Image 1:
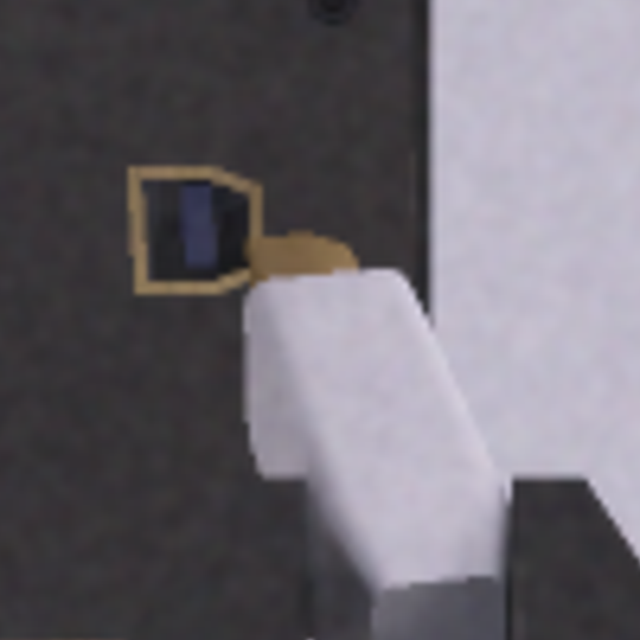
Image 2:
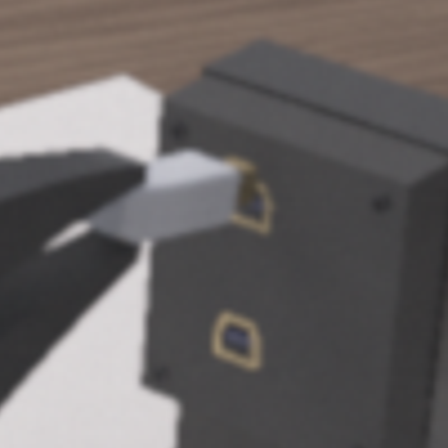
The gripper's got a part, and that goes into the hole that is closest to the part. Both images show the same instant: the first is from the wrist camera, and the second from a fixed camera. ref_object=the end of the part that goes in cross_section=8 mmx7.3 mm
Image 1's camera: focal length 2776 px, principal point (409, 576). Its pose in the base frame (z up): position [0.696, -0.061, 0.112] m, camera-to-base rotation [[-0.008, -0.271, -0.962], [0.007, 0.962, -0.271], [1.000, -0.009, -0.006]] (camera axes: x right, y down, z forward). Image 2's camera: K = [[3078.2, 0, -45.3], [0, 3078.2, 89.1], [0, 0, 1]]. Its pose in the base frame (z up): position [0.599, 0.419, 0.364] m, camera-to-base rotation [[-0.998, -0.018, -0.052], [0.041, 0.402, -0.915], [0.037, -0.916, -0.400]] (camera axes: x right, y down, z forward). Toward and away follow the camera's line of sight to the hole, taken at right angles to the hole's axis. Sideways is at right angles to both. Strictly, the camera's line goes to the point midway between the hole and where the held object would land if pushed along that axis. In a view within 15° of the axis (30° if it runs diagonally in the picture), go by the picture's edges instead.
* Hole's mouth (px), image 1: (197, 230)
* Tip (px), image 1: (298, 283)
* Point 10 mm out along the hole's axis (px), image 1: (188, 292)
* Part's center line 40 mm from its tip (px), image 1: (410, 574)
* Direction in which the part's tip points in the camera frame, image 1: [-0.20, -0.52, 0.83]
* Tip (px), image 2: (241, 180)
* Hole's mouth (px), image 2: (248, 202)
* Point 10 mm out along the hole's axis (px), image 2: (220, 218)
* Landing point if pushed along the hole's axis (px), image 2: (257, 171)
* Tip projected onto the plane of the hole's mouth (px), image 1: (301, 248)
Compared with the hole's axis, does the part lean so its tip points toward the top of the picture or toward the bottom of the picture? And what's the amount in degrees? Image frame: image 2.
Down, 9 deg
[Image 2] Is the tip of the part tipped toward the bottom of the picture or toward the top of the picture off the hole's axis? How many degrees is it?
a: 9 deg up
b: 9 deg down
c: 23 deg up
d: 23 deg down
b
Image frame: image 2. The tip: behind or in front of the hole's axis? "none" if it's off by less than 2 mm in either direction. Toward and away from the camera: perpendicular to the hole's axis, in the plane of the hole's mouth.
In front
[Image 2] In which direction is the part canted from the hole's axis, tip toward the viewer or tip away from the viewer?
Away
